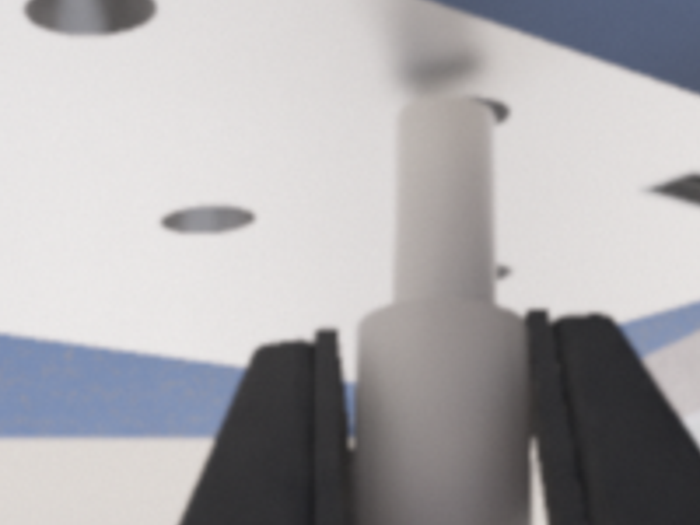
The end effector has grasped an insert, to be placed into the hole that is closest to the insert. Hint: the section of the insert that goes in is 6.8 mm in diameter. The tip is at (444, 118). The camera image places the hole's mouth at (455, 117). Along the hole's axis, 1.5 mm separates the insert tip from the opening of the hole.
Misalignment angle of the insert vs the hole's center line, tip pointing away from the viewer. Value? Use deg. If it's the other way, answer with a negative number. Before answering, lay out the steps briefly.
If it were straight, the insert would be seen about 70° from end-on
It's seen about 63° from end-on
Its back end leans 70 - 63 = 7° toward the viewer, so its tip points away from the viewer
=> 7

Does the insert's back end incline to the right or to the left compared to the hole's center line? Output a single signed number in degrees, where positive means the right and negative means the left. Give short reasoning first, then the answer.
Tip at (444, 118)
20 mm back along its center line: (442, 402)
If it were straight, that would be at (472, 410)
The difference has a component of 28.2 px to the left
At about 15.65 px/mm, that's 28.2 / 15.65 = 1.8 mm
Its back end leans asin(1.8 / 20) = 5° that way, so its tip points to the right
=> -5

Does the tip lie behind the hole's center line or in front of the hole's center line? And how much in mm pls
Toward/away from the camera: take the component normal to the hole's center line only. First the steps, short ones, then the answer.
Tip at (444, 118), hole at (455, 117)
Gap along the axis ≈ 1.5 mm
Pushed straight in, it lands at (442, 97)
Its miss has a component of 21.8 px toward the viewer
Scale that way ≈ 5.23 px/mm
Offset = 21.8 / 5.23 = 4.2 mm
=> 4.2 mm in front

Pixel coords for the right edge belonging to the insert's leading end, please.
(495, 117)

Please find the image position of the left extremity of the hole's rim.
(399, 123)

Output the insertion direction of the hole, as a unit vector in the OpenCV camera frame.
[-0.08, -0.97, 0.22]

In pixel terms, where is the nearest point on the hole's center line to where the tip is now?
(457, 138)
